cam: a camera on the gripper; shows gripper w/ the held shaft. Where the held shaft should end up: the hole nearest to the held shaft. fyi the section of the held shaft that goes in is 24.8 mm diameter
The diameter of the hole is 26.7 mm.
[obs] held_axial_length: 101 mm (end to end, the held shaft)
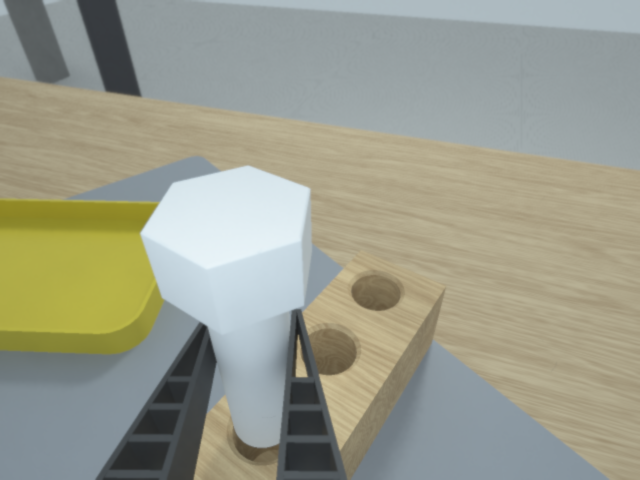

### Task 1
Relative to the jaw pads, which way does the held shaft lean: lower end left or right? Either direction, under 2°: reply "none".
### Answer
none
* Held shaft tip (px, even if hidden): (265, 418)
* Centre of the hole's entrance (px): (265, 426)
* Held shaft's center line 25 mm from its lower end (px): (259, 382)
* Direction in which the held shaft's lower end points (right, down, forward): [0.01, 0.78, 0.63]
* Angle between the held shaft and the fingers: 90°
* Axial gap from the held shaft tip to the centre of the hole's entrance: 6.1 mm
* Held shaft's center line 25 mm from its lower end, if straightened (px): (259, 382)
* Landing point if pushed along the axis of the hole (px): (266, 426)
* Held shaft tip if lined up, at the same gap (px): (263, 418)
